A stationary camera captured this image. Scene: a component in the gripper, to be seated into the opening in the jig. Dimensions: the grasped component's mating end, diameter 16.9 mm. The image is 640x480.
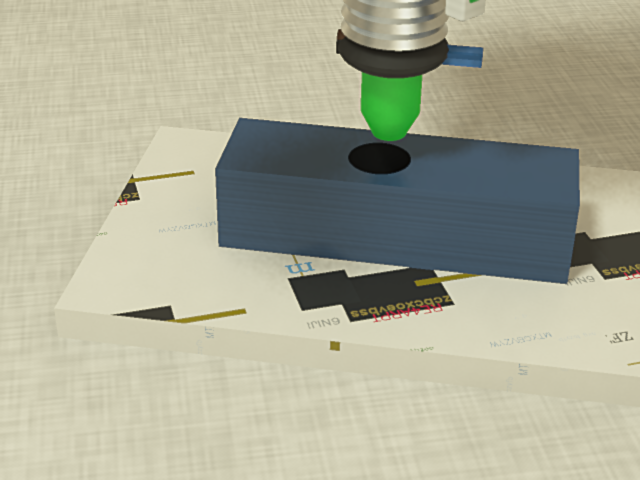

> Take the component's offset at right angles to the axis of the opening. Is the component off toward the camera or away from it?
away
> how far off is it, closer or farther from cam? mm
farther, 1.3 mm
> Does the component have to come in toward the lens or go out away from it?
in
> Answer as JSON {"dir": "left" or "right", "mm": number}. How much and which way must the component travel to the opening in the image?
{"dir": "left", "mm": 2.4}
